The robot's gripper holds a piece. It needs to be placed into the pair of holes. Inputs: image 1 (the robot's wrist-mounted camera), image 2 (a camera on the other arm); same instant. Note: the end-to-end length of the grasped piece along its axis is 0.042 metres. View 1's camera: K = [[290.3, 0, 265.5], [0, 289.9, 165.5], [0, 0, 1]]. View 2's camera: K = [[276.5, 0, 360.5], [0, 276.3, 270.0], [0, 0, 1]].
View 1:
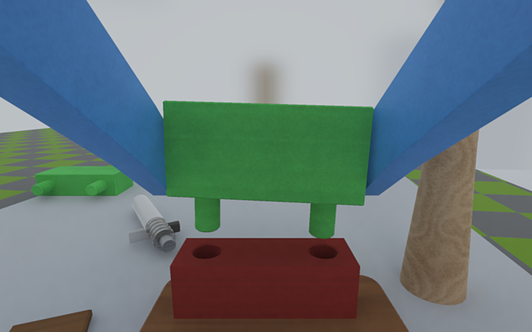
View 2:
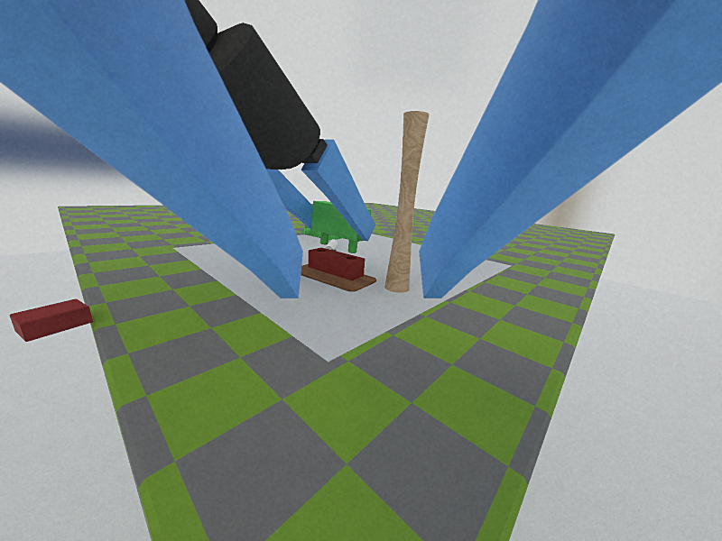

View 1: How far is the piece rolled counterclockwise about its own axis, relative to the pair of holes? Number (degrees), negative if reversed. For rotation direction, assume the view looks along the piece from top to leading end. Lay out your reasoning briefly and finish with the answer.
Across its leading end, its midline runs from (196, 227) to (333, 234)
Matched to the pair of holes, that would run from (194, 229) to (332, 232)
So it's rolled about 3° clockwise
So: -3
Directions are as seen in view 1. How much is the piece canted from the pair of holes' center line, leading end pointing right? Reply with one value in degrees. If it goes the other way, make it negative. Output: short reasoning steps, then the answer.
Leading end at (263, 231)
30 mm back along its center line: (266, 143)
If it were straight, that would be at (263, 143)
The difference has a component of 2.9 px right
At about 3.13 px/mm, that's 2.9 / 3.13 = 0.9 mm
Its top leans asin(0.9 / 30) = 2° that way, so its leading end points left
So: -2
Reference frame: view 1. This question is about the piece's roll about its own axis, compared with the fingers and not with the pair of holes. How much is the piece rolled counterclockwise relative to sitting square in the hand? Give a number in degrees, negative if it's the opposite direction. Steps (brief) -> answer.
Across its leading end, its midline runs from (196, 227) to (333, 234)
Square in the fingers, that would run from (194, 229) to (332, 232)
So it's rolled about 3° clockwise
So: -3
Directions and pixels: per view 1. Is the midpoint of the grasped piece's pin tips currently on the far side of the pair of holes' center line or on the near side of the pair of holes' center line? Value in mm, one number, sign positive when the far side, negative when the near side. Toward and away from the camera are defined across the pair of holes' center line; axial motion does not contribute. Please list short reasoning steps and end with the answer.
View 1: leading end at (263, 231), pair of holes at (265, 250)
View 2: leading end at (337, 247), pair of holes at (335, 254)
Let g be the gap along the axis, d the offset away from view 1's camera, and s the offset to the right in view 1
s ≈ -0.4 mm
In view 1 it looks 6.5 mm out along the axis: 0.88 g + 0.48 d = 6.5
In view 2 it looks 1.5 mm across the axis (right is positive): 0.64 d + 0.77 s = 1.5
Solving: g = 5.8 mm, d = 2.8 mm
So: 2.8
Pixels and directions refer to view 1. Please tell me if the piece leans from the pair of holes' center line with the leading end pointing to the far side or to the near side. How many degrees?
Near side, 1 deg
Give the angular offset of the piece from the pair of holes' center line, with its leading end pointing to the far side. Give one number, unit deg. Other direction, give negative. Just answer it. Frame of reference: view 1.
-1
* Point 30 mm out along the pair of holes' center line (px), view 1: (265, 163)
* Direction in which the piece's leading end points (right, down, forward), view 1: [-0.03, 0.98, 0.19]
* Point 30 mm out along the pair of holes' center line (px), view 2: (337, 223)
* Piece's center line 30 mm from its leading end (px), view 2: (340, 217)
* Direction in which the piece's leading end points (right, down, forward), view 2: [-0.10, 0.95, 0.30]
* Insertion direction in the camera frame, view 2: [-0.06, 0.95, 0.30]
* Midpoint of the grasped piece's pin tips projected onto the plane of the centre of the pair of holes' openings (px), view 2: (337, 253)
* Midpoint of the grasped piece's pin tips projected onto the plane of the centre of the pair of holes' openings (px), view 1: (263, 246)
